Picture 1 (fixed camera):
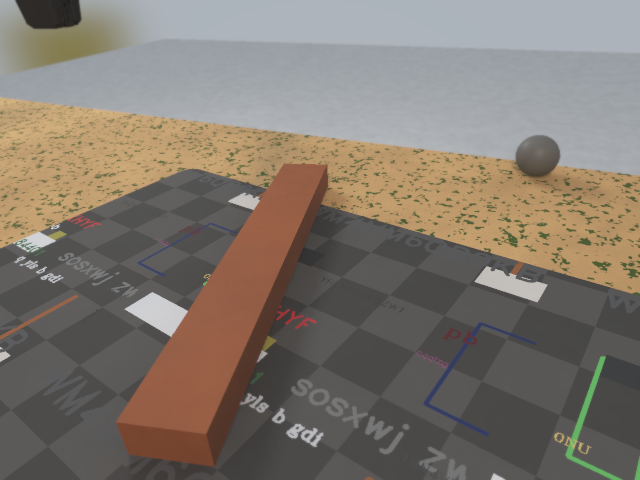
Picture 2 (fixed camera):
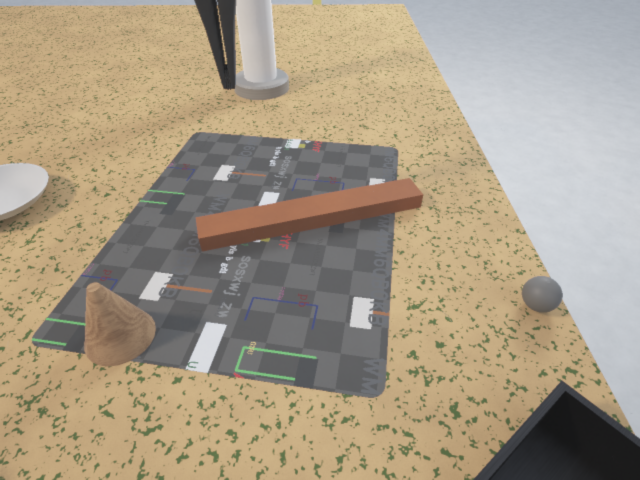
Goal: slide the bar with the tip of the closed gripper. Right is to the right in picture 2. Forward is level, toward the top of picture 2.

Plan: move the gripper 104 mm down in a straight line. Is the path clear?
Yes.
